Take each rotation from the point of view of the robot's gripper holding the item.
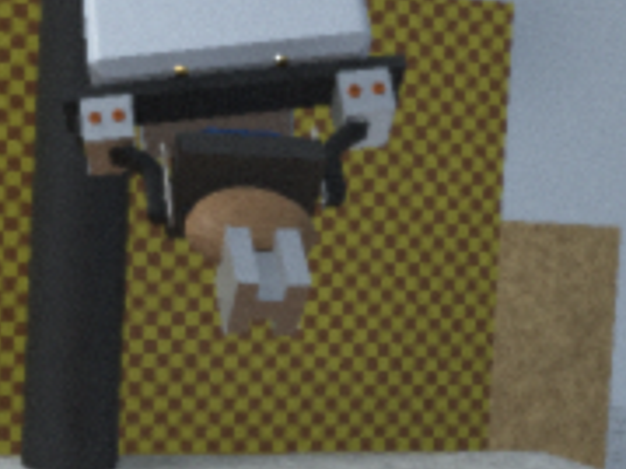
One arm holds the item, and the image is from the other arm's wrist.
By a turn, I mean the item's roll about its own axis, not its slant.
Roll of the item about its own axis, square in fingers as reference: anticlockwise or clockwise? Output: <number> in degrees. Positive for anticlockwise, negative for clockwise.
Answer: 11.3
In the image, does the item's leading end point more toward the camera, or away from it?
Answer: toward
